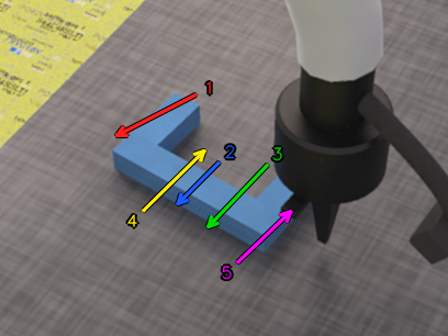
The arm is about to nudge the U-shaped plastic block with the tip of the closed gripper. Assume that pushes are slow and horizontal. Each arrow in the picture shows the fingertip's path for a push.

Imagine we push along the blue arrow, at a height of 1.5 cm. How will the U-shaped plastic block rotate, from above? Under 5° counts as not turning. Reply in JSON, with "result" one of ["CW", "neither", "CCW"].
{"result": "neither"}
